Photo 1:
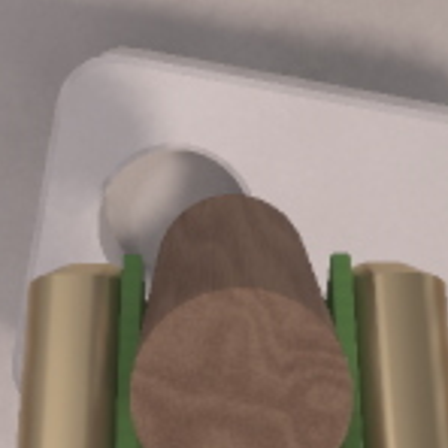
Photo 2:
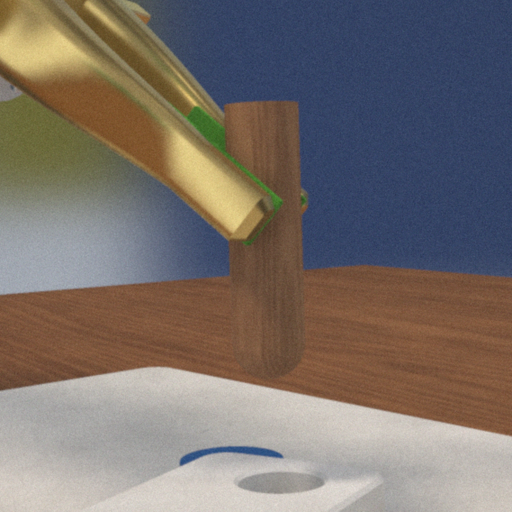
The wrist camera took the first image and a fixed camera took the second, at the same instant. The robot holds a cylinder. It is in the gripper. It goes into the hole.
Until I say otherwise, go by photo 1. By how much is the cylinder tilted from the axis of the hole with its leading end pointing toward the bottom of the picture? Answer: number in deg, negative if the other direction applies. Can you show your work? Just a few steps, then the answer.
Leading end at (231,256)
50 mm back along its center line: (239,379)
If it were straight, that would be at (239,379)
The difference has a component of 0.0 px toward the top of the picture
At about 14.17 px/mm, that's 0.0 / 14.17 = 0.0 mm
Its back end leans asin(0.0 / 50) = 0° that way
Answer: 0
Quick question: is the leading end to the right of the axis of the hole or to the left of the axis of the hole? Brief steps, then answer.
Leading end at (231,256), hole at (174,226)
Gap along the axis ≈ 22.4 mm
Pushed straight in, it lands at (228,223)
Its miss has a component of 54.2 px to the right
Scale that way ≈ 8.59 px/mm
Offset = 54.2 / 8.59 = 6.3 mm
Answer: right
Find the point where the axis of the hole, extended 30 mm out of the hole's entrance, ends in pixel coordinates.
(166,273)
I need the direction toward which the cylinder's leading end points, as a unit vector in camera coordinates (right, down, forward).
[0.02, -0.14, 0.99]
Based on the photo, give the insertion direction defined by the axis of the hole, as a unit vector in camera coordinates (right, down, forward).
[0.02, -0.14, 0.99]
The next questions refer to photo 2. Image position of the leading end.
(269,378)
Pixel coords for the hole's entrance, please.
(280,479)
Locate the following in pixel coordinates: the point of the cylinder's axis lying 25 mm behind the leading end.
(265,253)
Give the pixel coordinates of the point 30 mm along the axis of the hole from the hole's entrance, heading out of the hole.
(276,336)
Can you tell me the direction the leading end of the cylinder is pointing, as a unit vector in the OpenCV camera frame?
[0.03, 1.00, 0.05]
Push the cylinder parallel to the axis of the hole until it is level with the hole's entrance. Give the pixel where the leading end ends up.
(273,488)
